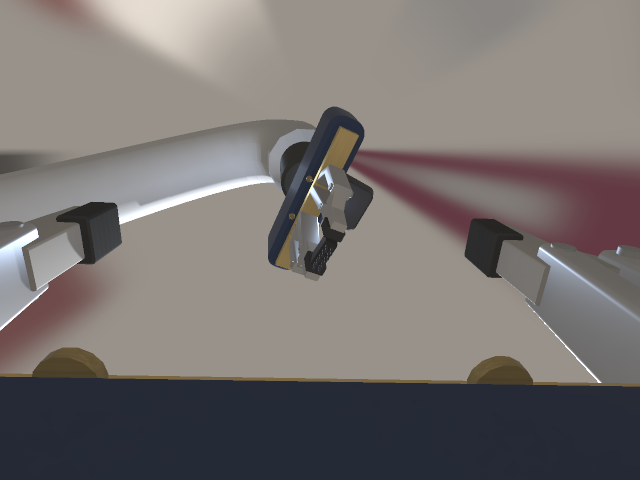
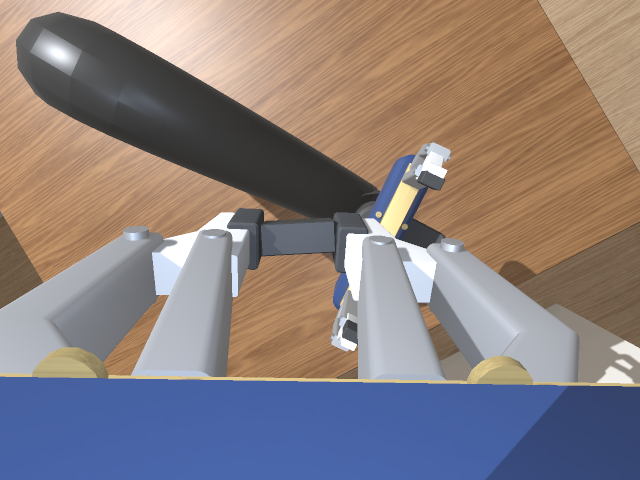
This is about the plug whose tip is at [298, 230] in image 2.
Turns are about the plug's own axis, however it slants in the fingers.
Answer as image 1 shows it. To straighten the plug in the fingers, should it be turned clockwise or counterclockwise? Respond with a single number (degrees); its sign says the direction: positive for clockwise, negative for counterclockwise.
-5
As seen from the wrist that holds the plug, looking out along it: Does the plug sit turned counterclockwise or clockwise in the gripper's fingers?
Counterclockwise
